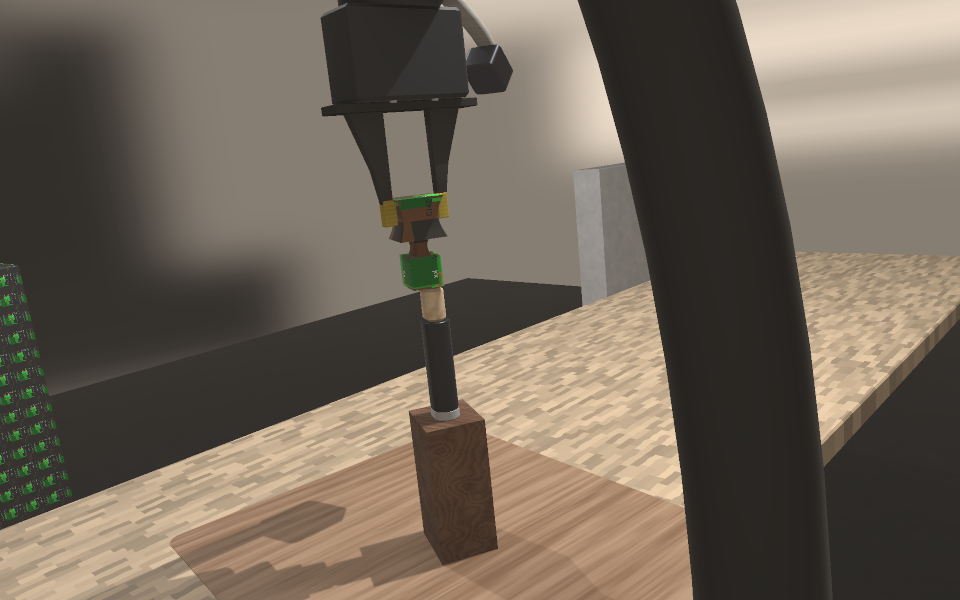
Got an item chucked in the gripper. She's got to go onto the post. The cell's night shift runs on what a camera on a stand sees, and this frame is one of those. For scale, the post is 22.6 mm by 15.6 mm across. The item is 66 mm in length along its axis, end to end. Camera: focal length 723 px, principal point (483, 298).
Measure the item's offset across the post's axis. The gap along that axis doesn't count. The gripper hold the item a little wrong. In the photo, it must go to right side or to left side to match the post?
Right side
